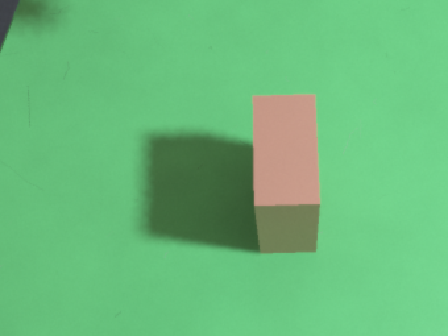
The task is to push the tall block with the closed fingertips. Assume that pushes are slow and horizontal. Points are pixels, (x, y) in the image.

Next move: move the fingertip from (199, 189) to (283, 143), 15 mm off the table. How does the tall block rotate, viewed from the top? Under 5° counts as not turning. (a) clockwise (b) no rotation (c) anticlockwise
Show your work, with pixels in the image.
In the image, it goes mostly right.
The center of mass is at (286, 178). Projected to the push's height, it's at (286, 193).
The push's line passes above the center of mass.
Pushing right, above the center of mass, turns it clockwise.
Answer: a
